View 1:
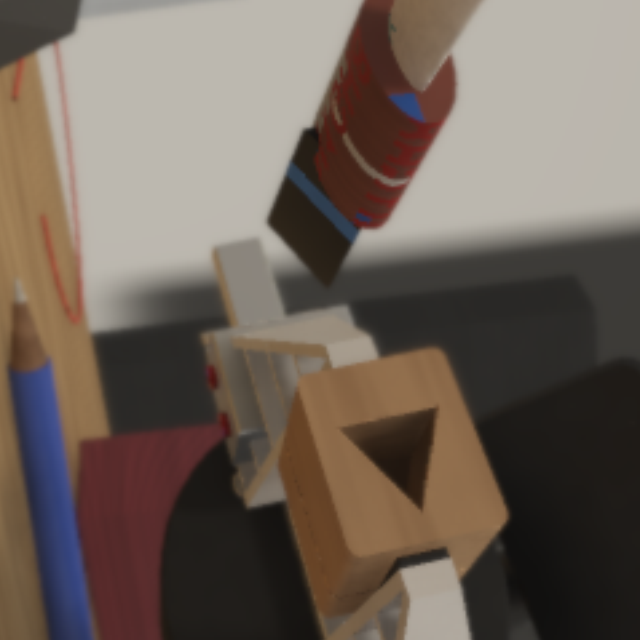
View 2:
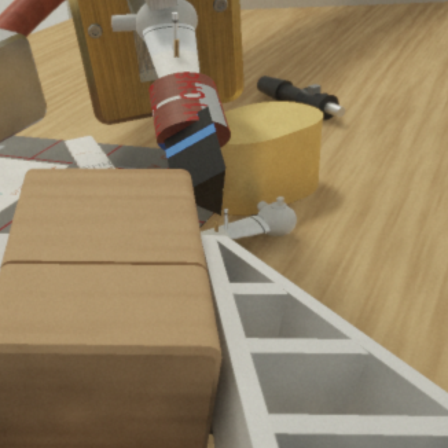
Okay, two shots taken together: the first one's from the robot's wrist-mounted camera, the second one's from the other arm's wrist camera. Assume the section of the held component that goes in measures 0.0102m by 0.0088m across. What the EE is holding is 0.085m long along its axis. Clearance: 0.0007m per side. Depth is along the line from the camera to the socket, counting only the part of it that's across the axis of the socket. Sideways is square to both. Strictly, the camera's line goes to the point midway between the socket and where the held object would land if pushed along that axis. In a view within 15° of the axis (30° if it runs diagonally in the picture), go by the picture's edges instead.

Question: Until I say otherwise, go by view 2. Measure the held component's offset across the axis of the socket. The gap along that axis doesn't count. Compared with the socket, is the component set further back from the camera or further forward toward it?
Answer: Further back
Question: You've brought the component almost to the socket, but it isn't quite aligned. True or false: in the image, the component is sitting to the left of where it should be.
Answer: False
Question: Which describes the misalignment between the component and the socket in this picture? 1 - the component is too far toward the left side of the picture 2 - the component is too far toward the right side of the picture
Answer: 2
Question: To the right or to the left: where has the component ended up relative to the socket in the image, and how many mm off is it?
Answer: To the right, 15.7 mm
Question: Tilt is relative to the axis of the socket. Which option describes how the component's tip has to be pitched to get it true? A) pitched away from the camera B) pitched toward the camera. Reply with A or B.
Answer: B
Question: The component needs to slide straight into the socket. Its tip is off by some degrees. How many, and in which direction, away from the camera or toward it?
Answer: 6 degrees, away from the camera.
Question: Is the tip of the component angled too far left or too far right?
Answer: Too far right
